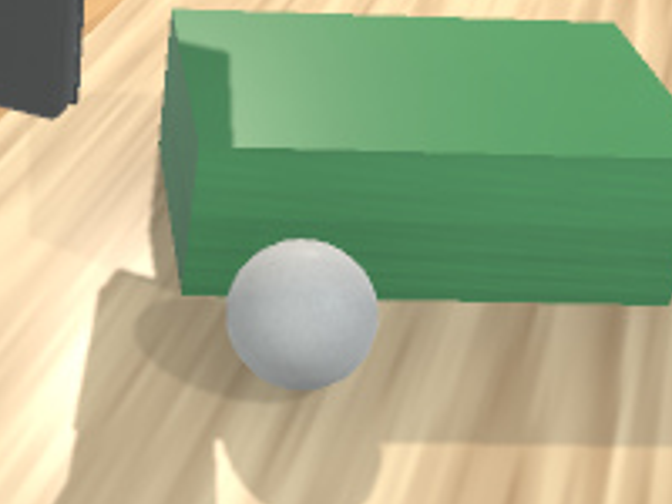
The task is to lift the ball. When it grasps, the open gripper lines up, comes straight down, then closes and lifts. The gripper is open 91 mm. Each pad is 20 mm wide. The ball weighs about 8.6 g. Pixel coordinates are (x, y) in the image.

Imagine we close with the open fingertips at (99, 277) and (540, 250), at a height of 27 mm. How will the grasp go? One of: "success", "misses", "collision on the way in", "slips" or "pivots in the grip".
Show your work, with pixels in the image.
Way in: clear.
The fingers overlap it by 3 mm from their tips.
They meet a corner or a slope.
That's too steep for friction to hold.
Answer: slips
